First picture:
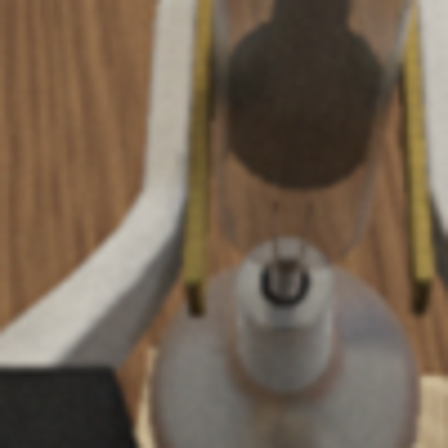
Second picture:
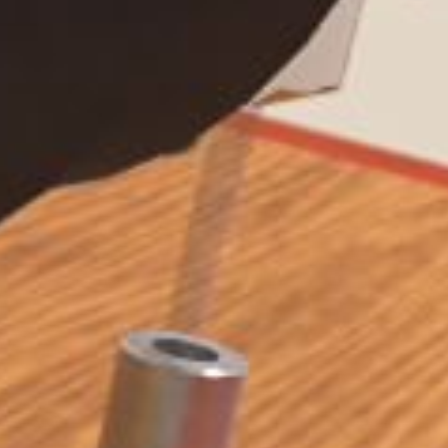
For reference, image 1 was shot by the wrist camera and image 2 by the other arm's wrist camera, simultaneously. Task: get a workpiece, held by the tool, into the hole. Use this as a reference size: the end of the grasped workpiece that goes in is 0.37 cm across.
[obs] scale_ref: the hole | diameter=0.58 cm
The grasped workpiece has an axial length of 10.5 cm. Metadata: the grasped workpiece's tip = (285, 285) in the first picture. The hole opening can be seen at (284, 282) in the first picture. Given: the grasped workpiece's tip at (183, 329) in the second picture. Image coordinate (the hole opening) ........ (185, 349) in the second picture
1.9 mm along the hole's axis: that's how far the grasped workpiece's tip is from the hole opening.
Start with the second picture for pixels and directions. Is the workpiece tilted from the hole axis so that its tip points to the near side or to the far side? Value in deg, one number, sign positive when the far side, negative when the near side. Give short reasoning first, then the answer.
If it were straight, the workpiece would be seen about 75° from end-on
It's seen about 74° from end-on
Its tail end leans 75 - 74 = 1° to the near side, so its tip points to the far side
Answer: +1

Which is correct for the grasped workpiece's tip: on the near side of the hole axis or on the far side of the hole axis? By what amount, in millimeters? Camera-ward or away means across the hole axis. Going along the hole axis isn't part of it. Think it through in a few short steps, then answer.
The second picture: tip at (183, 329), hole at (185, 349)
The first picture: tip at (285, 285), hole at (284, 282)
Let g be the gap along the axis, d the offset away from the second picture's camera, and s the offset to the right in the second picture
s ≈ -0.5 mm
In the second picture it looks 1.6 mm out along the axis: 0.97 g + 0.26 d = 1.6
In the first picture it looks -0.3 mm out along the axis: 0.36 g + 0.85 d + 0.38 s = -0.3
Solving: g = 1.9 mm, d = -0.9 mm
Answer: near side, 0.9 mm

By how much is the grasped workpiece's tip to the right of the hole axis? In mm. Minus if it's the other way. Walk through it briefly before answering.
Tip at (183, 329), hole at (185, 349)
Gap along the axis ≈ 1.9 mm
Pushed straight in, it lands at (178, 351)
Its miss has a component of 5.5 px left
Scale that way ≈ 12.27 px/mm
Offset = 5.5 / 12.27 = 0.4 mm
Answer: -0.4

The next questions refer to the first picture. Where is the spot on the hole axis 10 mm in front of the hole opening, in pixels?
(285, 245)

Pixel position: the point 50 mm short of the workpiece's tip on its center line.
(307, 52)

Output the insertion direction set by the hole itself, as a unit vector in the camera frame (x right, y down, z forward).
[-0.02, 0.61, 0.79]

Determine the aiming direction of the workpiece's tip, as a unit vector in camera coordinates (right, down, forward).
[-0.05, 0.61, 0.79]

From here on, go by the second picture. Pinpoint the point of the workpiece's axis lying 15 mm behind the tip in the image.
(227, 154)

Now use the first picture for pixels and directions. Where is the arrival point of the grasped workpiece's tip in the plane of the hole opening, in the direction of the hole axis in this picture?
(285, 292)

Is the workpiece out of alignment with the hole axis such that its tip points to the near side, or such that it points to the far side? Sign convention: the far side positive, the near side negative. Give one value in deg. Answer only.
0
